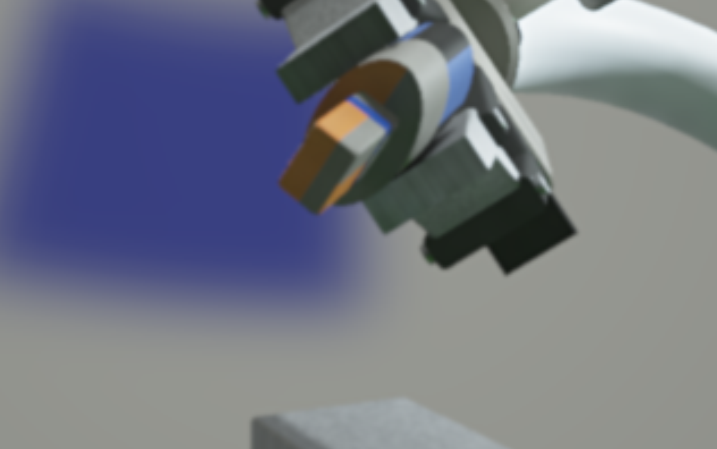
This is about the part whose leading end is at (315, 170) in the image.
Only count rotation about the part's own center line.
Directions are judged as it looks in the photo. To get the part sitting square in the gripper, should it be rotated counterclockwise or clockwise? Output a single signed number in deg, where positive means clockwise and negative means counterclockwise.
+21
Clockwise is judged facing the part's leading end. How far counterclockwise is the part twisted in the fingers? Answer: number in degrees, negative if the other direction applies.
+21
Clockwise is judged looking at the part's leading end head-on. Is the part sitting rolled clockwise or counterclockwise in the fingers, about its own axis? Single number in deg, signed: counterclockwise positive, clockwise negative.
+21
